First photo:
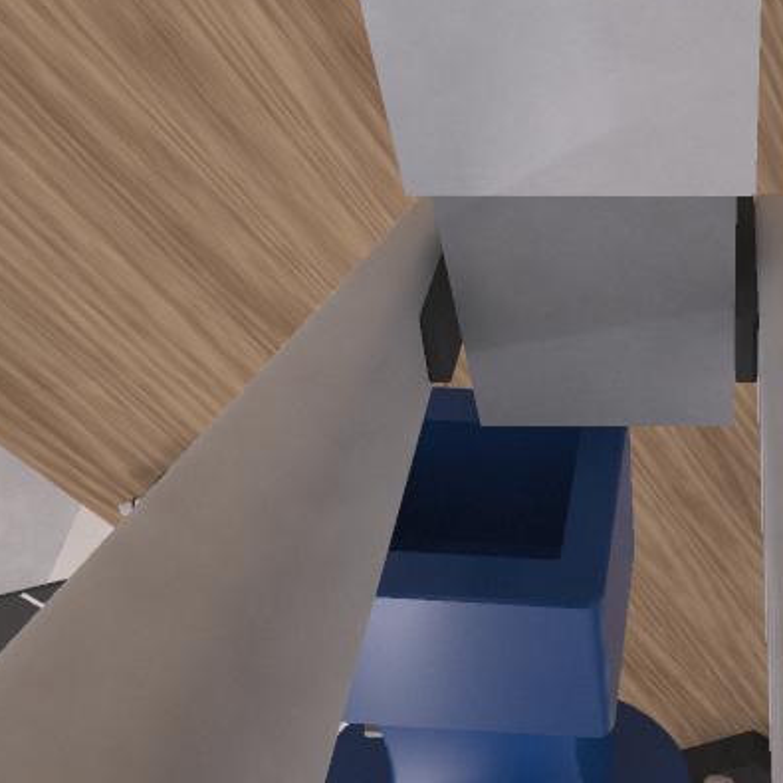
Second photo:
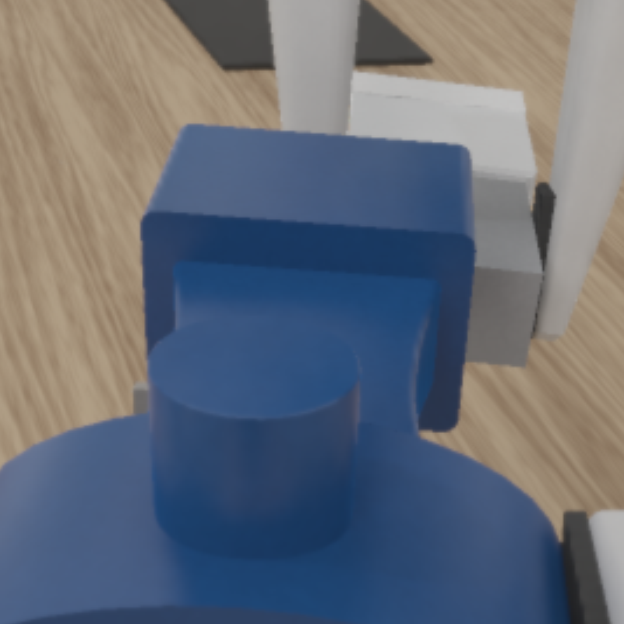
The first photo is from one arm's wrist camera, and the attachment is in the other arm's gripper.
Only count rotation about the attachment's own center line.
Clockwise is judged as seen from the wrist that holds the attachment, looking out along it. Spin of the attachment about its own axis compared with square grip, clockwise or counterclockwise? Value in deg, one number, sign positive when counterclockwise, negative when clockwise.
-4
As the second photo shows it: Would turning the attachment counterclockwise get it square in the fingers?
Yes
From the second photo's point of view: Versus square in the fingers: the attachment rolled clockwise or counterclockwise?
Clockwise
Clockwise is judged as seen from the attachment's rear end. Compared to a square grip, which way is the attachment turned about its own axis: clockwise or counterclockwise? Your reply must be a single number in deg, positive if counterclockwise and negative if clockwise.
-4
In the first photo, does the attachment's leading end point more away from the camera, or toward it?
Toward
